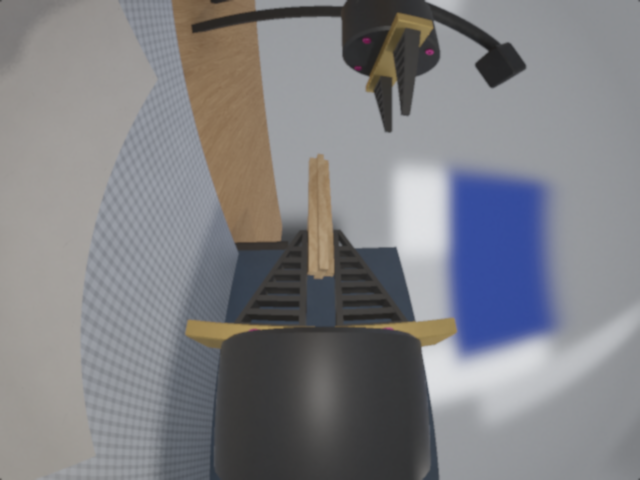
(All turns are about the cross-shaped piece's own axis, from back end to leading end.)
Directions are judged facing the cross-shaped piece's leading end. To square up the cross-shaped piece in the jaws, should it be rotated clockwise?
Yes

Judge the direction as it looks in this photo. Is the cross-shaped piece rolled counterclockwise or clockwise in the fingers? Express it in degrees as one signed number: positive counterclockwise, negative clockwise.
-14
